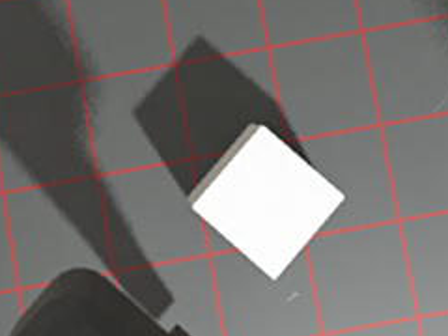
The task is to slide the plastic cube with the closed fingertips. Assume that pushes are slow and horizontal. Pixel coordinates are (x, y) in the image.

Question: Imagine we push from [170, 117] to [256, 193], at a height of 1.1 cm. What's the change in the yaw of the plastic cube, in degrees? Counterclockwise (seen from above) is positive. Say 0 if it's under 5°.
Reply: 0
